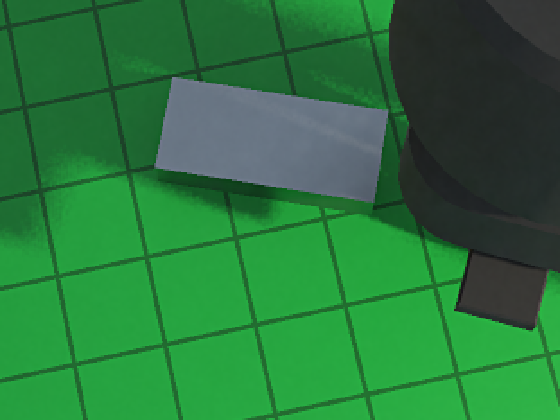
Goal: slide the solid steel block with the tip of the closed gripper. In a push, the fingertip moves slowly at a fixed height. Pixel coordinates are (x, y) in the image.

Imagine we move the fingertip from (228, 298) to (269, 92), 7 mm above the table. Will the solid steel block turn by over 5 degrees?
Yes
